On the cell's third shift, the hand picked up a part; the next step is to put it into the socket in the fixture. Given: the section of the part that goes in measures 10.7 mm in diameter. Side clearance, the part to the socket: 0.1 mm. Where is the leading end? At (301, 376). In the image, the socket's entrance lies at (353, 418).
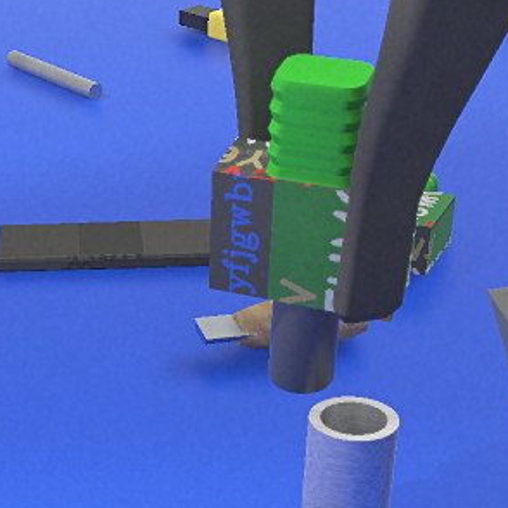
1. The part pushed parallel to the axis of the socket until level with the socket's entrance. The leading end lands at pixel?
(298, 405)
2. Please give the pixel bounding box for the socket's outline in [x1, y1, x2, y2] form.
[320, 401, 387, 435]
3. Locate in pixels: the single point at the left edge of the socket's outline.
(319, 415)
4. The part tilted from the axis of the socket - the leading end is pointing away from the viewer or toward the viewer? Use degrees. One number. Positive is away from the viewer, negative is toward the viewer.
7
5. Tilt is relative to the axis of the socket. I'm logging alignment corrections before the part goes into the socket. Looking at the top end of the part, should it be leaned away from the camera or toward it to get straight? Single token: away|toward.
away
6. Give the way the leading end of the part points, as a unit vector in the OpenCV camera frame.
[0.06, 0.77, 0.64]
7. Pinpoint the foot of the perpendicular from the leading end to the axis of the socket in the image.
(356, 388)
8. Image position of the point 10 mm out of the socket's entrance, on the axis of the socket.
(359, 364)
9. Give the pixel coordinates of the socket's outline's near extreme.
(352, 435)
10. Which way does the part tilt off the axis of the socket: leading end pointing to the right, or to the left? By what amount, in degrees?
0 degrees
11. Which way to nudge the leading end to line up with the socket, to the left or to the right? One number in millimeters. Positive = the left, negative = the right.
-9
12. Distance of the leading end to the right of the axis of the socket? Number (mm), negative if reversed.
-9
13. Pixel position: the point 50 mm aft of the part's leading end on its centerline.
(323, 89)
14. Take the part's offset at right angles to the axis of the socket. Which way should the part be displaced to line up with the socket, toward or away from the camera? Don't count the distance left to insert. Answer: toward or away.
toward
